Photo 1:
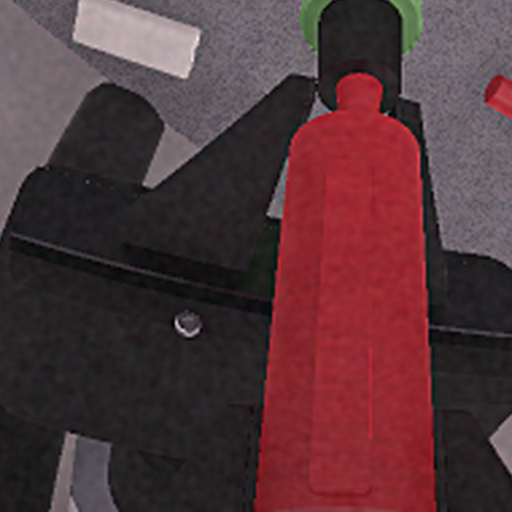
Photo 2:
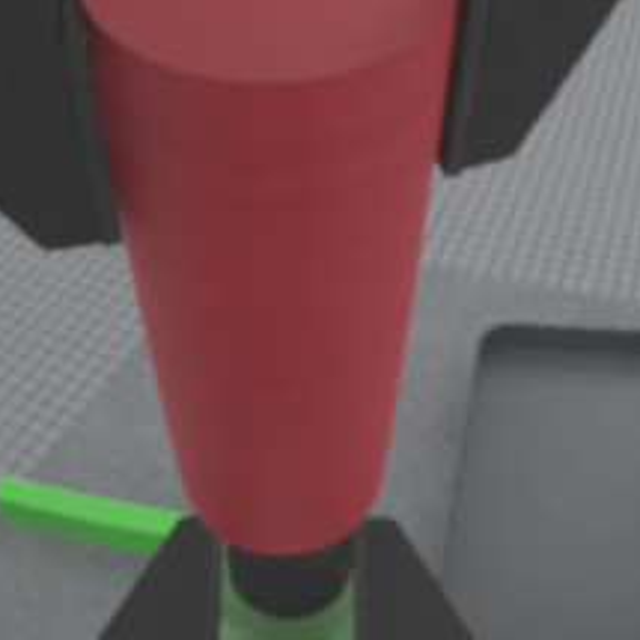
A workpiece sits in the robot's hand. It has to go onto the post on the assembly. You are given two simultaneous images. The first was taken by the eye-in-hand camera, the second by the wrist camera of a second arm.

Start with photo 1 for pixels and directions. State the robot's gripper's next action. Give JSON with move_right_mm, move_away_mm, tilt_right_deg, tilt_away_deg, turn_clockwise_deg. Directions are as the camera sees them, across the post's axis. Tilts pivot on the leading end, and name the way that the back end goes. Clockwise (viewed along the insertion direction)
{"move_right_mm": 0.4, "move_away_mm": 0.2, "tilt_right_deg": 0, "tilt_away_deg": 0, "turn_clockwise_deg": 0}
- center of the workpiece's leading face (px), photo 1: (354, 153)
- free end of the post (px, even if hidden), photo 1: (357, 140)
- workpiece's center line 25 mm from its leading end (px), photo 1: (350, 294)
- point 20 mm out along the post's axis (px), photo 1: (355, 246)
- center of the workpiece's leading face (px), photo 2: (281, 464)
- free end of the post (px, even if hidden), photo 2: (286, 476)
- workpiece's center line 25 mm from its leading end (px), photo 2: (276, 323)
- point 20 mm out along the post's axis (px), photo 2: (284, 377)
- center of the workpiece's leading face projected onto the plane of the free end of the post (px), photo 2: (282, 476)
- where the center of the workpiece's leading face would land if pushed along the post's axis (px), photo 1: (355, 139)
